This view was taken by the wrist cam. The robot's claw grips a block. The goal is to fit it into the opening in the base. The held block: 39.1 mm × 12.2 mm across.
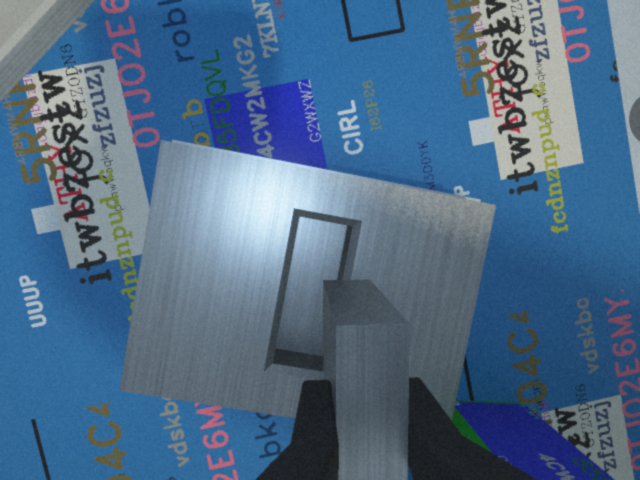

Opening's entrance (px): (312, 296)
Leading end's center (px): (346, 353)
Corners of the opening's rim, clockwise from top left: (299, 216), (353, 226), (325, 374), (272, 366)
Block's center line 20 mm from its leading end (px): (357, 389)
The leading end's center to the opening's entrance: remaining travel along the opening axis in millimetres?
Hard to tell when looking along the axis: probably 1 to 13 mm. A side view would help.
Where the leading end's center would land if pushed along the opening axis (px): (343, 345)
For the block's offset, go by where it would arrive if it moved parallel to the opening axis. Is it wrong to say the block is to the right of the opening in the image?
No
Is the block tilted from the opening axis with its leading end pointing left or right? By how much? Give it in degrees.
1° right
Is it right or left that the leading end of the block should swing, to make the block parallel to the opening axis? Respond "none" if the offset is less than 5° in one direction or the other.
none
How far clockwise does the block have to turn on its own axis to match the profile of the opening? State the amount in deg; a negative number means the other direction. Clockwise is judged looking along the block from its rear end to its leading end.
+11
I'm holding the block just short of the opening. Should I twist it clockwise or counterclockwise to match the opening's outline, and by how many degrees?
Clockwise, 11 degrees.
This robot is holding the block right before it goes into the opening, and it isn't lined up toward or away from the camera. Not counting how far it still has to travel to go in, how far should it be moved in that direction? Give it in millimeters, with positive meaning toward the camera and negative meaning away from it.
+15.6 mm
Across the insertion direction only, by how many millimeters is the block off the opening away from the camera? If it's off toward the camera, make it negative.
+15.6 mm
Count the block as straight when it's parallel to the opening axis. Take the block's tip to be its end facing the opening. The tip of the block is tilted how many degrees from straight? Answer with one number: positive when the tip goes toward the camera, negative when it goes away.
+2°
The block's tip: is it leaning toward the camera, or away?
toward
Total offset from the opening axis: 16.3 mm
